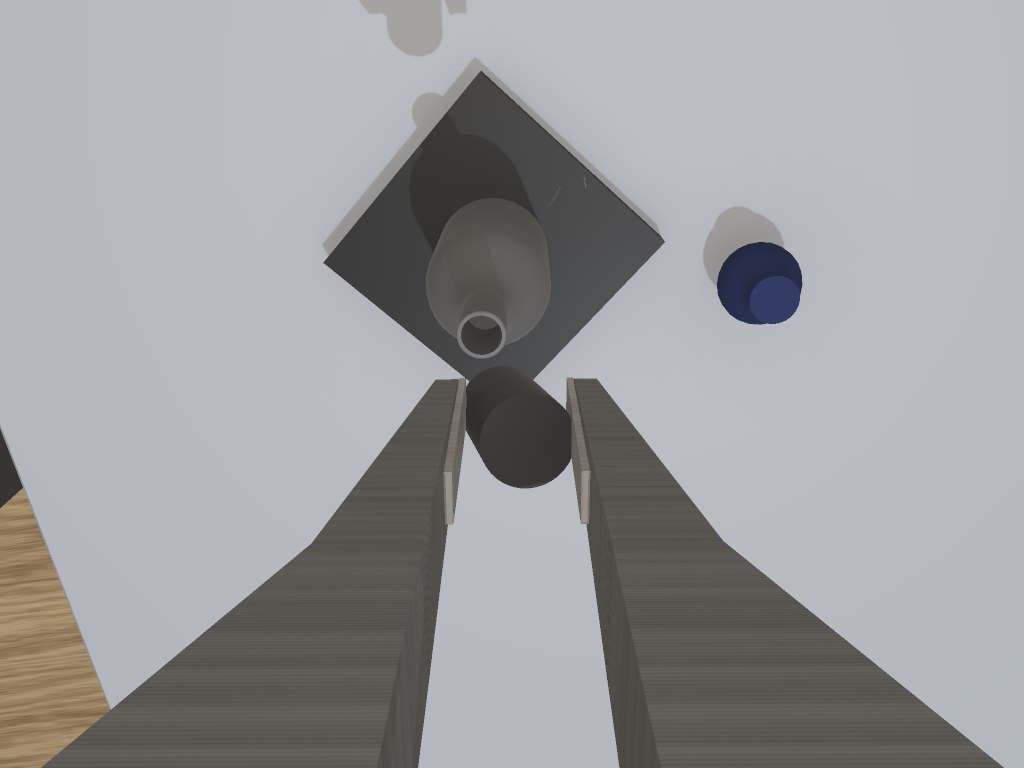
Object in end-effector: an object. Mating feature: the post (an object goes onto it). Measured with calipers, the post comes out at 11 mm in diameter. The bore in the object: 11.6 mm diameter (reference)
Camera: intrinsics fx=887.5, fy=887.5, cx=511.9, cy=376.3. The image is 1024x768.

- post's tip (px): (481, 335)
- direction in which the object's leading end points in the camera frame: [-0.18, -0.18, 0.97]
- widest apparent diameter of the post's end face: 50 px
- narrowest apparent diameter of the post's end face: 47 px

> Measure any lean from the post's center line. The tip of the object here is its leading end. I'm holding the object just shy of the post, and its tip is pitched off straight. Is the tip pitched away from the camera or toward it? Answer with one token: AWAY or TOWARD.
AWAY

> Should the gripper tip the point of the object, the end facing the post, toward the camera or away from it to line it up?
Toward the camera
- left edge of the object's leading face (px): (459, 404)

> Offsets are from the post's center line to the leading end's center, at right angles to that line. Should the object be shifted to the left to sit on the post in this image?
Yes

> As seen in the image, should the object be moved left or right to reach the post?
Left
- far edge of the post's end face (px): (479, 358)
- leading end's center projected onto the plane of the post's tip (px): (505, 330)

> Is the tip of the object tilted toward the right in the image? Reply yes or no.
no

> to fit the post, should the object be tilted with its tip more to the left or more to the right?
right
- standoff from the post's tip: 42.7 mm
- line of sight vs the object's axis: 15.9°
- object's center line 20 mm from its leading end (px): (523, 435)
